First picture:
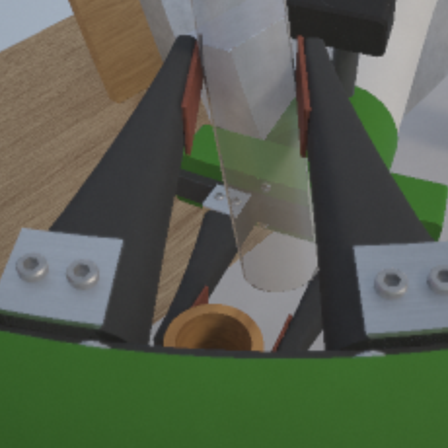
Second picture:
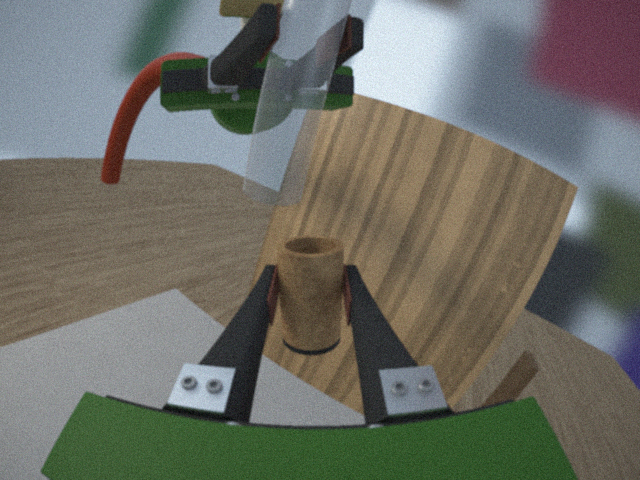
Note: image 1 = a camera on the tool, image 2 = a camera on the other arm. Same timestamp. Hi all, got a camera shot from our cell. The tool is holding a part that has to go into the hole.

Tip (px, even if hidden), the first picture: [281, 269]
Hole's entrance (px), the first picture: [213, 343]
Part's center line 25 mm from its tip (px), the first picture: [270, 203]
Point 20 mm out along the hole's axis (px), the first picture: [210, 313]
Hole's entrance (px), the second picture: [310, 245]
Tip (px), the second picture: [271, 195]
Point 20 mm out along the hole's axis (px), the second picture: [310, 204]
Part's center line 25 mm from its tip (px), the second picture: [284, 134]
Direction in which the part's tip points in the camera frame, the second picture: [-0.24, 0.86, 0.45]
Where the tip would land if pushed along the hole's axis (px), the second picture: [274, 259]
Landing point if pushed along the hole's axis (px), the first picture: [277, 314]

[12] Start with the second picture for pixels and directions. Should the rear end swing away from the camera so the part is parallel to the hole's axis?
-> Yes

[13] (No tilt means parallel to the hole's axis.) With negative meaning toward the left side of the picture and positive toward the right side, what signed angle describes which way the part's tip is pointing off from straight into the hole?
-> -13°

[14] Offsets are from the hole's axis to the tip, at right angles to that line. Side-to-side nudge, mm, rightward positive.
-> 16.6 mm

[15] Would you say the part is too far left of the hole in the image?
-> Yes

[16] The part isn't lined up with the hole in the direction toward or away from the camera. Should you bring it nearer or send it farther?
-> Farther

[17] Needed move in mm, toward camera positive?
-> -17.9 mm

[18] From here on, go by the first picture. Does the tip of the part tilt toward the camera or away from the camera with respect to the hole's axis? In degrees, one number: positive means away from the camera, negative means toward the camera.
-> -15
